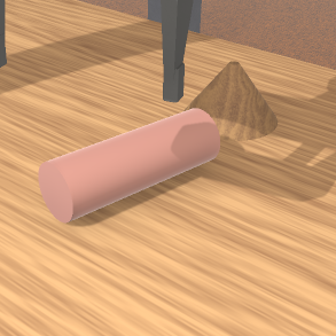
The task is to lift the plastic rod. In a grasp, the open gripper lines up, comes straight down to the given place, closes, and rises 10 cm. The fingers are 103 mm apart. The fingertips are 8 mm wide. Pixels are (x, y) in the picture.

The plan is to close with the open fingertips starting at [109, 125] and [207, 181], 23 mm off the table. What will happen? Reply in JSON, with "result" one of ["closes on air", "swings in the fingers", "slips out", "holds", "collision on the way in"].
{"result": "holds"}
